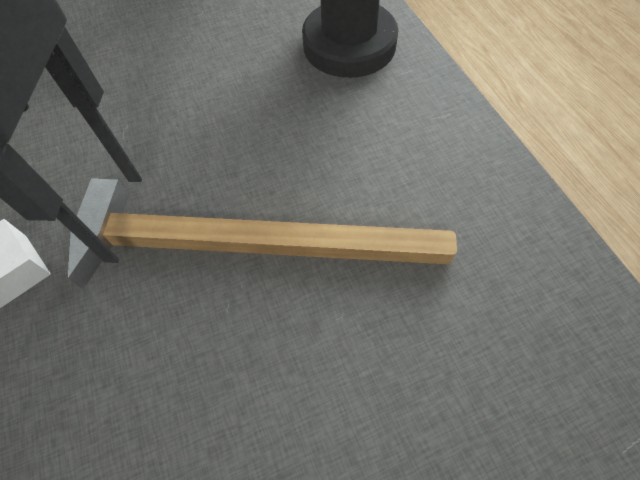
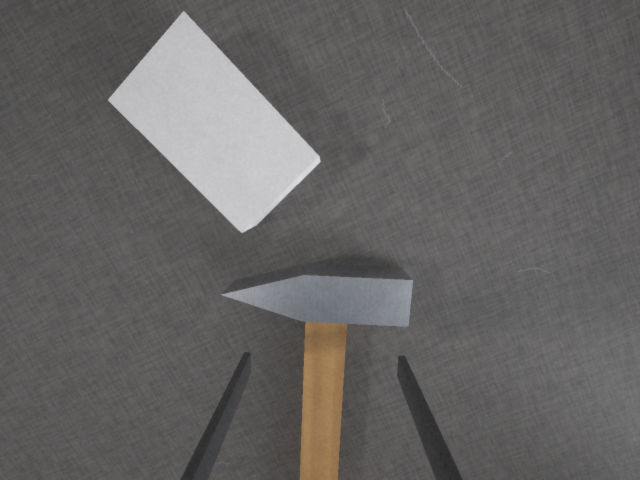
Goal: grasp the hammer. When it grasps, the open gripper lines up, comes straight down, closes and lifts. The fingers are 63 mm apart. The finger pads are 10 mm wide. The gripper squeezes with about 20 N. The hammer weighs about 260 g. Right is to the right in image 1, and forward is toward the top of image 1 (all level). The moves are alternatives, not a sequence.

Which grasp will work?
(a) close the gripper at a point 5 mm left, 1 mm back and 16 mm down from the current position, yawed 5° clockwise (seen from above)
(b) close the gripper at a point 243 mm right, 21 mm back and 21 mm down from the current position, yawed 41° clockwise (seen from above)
(a)

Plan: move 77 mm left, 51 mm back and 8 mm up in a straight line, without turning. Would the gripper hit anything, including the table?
No

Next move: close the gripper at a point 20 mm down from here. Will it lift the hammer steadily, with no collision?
Yes.

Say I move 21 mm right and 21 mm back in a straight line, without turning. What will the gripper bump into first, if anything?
Nothing

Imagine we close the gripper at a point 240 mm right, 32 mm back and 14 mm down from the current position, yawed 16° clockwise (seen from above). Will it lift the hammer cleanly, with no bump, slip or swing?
No.

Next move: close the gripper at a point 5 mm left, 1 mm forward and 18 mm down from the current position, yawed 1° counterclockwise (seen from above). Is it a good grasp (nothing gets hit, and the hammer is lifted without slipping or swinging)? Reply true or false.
true

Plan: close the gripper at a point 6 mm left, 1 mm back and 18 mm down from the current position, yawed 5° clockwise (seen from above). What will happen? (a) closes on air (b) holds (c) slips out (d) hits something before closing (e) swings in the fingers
b

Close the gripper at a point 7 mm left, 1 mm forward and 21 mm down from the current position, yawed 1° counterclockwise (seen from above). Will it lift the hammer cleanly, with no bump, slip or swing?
Yes.

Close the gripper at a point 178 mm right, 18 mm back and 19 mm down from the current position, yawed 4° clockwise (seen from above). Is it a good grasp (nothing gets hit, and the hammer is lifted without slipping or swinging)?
No
